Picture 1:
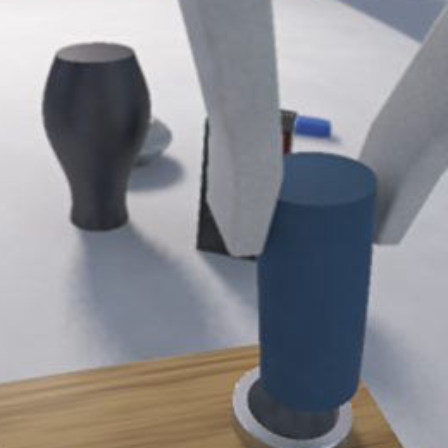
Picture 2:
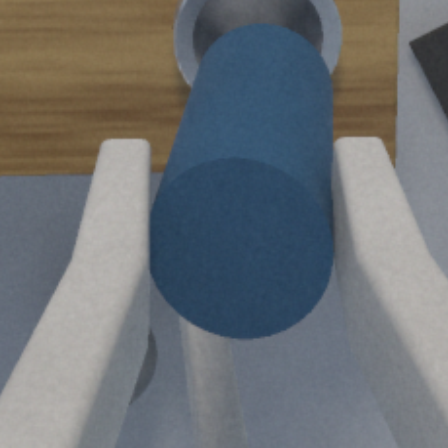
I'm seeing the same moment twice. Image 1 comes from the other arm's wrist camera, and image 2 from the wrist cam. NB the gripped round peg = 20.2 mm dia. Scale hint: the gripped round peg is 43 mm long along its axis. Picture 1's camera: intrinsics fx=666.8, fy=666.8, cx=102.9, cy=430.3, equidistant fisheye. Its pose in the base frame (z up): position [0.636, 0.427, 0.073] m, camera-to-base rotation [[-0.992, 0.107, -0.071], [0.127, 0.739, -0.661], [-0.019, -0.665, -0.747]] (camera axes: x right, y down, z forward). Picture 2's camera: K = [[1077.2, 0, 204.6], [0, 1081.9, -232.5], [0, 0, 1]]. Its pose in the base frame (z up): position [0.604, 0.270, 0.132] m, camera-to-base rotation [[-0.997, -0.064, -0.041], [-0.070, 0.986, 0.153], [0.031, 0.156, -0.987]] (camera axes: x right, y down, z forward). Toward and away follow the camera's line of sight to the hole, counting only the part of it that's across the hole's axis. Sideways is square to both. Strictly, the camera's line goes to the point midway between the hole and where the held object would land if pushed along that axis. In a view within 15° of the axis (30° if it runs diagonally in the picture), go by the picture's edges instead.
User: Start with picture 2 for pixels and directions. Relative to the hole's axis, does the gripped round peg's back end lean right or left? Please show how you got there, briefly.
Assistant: Tip at (263, 90)
30 mm back along its center line: (247, 189)
If it were straight, that would be at (284, 205)
The difference has a component of 33.3 px left
At about 8.42 px/mm, that's 33.3 / 8.42 = 4.0 mm
Its back end leans asin(4.0 / 30) = 8° that way, so its tip points right
Answer: left

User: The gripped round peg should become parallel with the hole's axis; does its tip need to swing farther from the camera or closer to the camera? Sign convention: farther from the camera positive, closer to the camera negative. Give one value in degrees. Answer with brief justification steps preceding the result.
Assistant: If it were straight, the gripped round peg would be seen about 26° from end-on
It's seen about 22° from end-on
Its back end leans 26 - 22 = 4° closer to the camera, so its tip points farther from the camera
Answer: -4

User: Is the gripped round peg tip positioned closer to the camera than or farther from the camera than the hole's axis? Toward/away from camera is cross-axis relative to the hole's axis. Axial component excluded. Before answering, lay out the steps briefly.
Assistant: Picture 2: tip at (263, 90), hole at (258, 39)
Picture 1: tip at (309, 376), hole at (293, 403)
Let g be the gap along the axis, d the offset away from picture 2's camera, and s the offset to the right in picture 2
s ≈ -0.7 mm
In picture 2 it looks 7.3 mm out along the axis: 0.4 g + 0.92 d = 7.3
In picture 1 it looks 6.2 mm out along the axis: 0.72 g - 0.5 d + 0.48 s = 6.2
Solving: g = 11.2 mm, d = 3.1 mm
Answer: farther

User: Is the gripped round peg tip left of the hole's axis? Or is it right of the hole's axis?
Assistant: left
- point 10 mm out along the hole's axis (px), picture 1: (302, 369)
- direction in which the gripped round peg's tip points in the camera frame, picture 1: [0.17, 0.68, 0.71]
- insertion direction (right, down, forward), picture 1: [0.02, 0.66, 0.75]
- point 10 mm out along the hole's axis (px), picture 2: (263, 66)
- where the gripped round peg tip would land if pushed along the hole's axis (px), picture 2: (257, 58)
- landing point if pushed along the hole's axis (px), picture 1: (299, 414)
